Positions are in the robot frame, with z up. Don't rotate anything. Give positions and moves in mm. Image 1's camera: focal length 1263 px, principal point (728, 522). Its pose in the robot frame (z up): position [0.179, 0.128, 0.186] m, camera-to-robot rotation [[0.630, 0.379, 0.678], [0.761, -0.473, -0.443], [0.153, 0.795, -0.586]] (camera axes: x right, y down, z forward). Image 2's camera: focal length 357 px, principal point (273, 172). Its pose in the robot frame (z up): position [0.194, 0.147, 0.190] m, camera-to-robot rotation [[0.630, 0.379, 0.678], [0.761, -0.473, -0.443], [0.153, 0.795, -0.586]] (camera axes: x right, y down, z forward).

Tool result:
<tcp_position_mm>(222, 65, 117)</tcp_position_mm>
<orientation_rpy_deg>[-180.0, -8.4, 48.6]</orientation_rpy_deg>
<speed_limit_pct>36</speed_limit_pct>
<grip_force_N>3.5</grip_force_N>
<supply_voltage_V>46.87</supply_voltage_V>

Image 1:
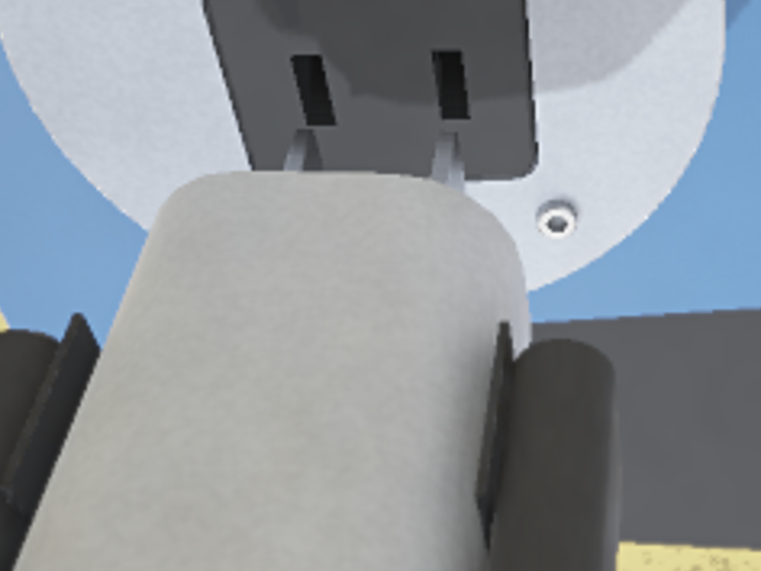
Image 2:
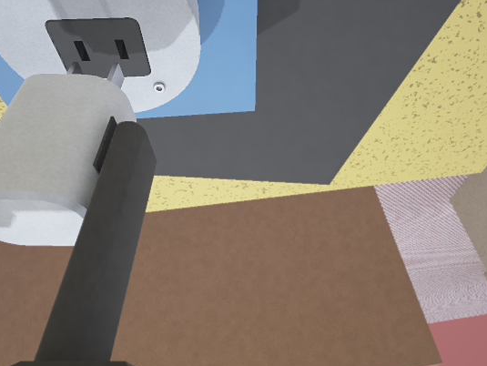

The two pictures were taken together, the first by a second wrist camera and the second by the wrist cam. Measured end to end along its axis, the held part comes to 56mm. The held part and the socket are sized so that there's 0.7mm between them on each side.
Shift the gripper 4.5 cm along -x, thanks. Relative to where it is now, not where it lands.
(-45, 0, 0)
